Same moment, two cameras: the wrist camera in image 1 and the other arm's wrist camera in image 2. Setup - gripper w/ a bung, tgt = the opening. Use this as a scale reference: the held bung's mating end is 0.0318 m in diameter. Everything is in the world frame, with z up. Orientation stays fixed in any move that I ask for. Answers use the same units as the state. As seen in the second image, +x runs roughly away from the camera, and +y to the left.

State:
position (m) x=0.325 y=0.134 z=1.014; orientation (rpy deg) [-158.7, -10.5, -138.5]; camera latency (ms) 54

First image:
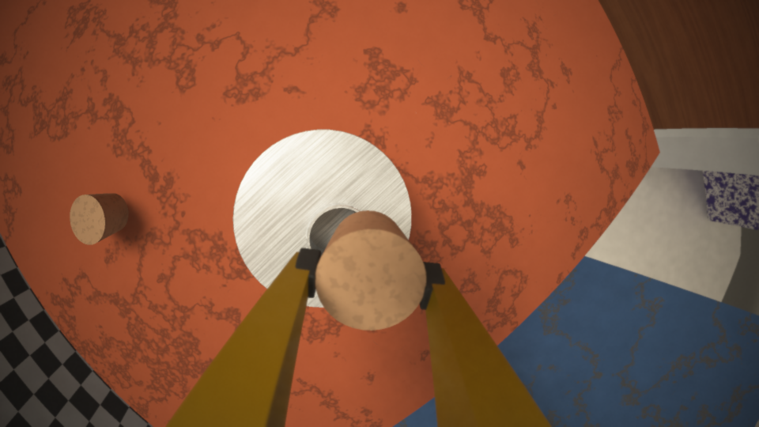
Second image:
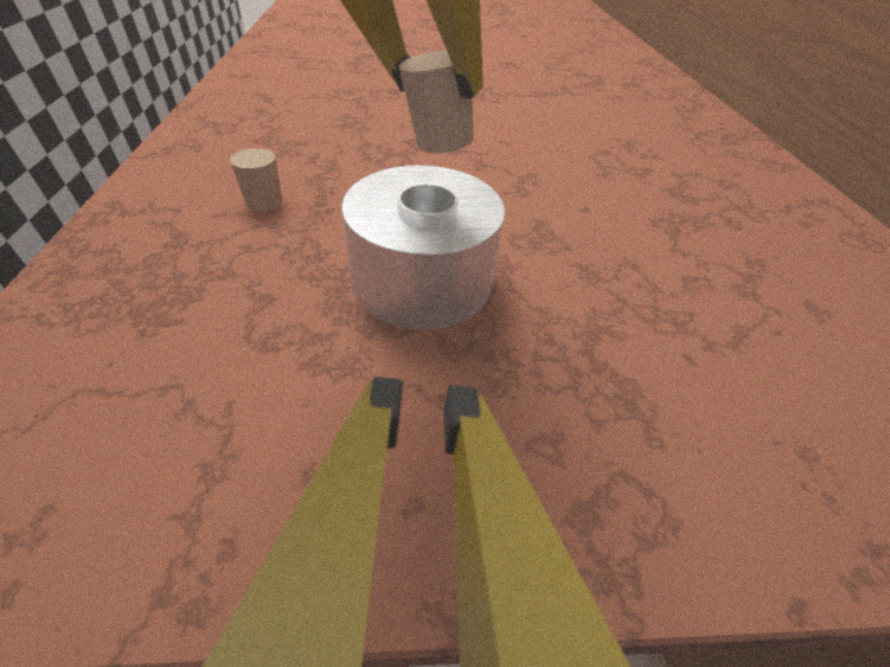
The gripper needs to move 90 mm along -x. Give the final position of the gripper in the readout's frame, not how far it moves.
x=0.235 y=0.134 z=1.014
